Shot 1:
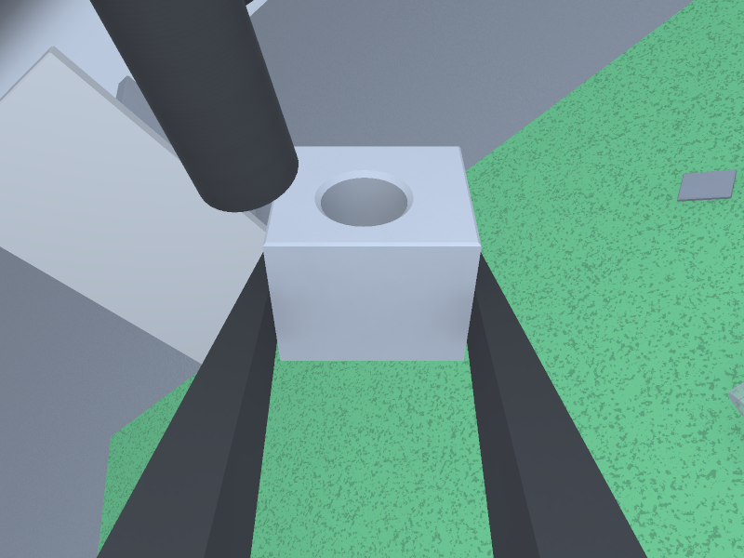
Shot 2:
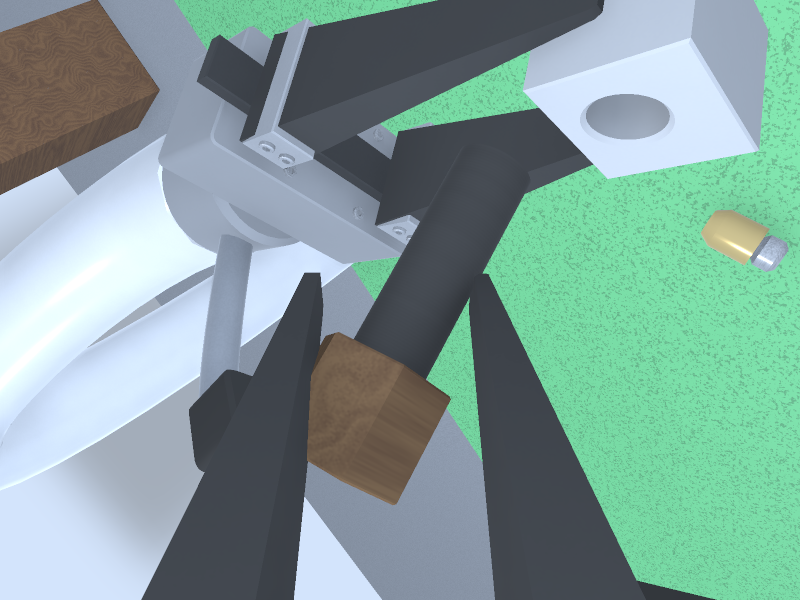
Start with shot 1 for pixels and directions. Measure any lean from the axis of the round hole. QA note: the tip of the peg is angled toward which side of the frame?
Right
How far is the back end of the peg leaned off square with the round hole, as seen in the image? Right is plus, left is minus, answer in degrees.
-10°
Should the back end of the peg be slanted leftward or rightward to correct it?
It should be slanted rightward.
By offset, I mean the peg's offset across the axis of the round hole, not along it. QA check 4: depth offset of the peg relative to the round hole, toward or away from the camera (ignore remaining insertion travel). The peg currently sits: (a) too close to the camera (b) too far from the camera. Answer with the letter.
a
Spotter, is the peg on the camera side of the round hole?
Yes
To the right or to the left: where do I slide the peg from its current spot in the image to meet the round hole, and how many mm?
To the right, 22.2 mm
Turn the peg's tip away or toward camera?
toward
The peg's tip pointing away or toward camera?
away
